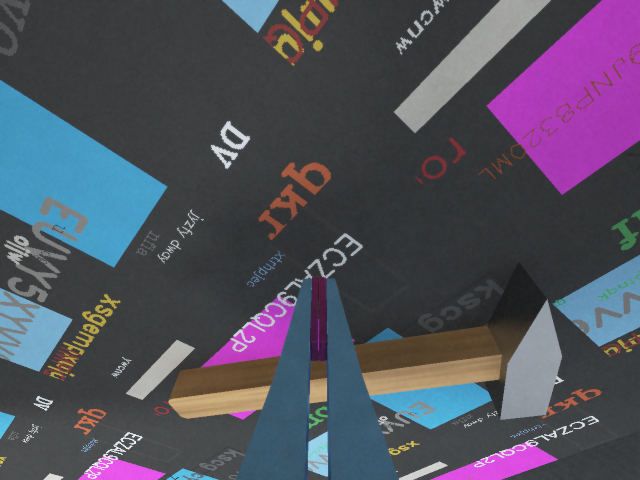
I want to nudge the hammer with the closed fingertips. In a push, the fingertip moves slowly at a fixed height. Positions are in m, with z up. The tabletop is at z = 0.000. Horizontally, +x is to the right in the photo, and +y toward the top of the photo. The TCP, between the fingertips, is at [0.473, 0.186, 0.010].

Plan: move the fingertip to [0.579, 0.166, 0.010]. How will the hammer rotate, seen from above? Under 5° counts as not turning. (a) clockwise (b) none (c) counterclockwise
a
